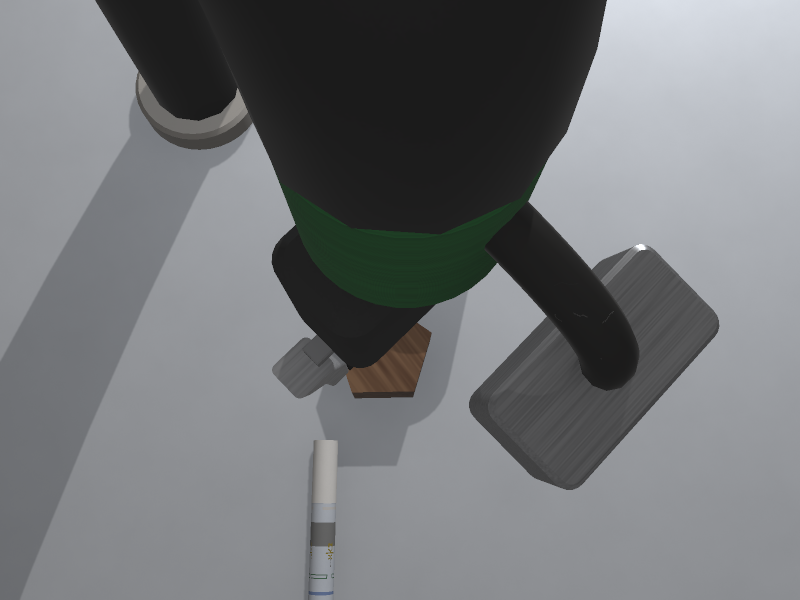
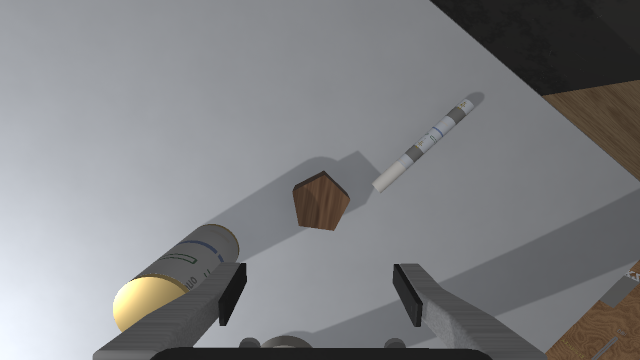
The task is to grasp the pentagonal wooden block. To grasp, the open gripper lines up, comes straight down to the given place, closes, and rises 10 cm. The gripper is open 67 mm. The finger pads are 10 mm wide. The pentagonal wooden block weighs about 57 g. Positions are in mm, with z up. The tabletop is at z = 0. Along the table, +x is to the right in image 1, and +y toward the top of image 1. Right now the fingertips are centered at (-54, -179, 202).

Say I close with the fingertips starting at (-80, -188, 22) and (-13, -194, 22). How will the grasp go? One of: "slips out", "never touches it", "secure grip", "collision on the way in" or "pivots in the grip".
collision on the way in
